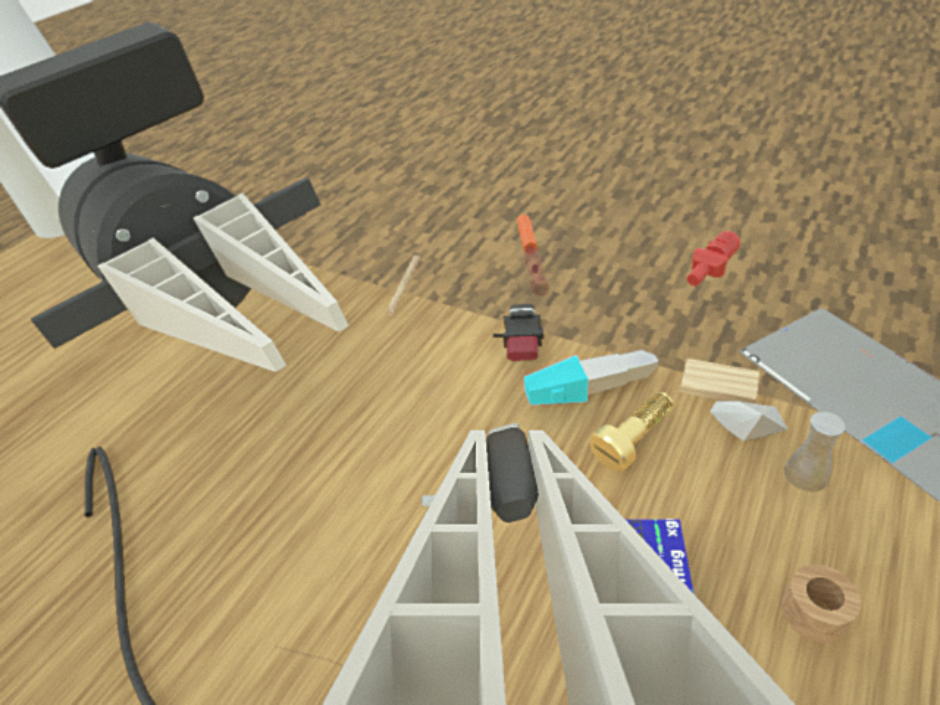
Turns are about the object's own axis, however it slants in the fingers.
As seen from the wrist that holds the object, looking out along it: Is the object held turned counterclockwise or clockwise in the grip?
counterclockwise

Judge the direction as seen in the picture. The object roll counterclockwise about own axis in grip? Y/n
yes

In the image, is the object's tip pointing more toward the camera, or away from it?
away

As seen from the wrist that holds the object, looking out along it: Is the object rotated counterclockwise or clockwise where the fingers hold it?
counterclockwise

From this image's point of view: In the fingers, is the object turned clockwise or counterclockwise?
counterclockwise
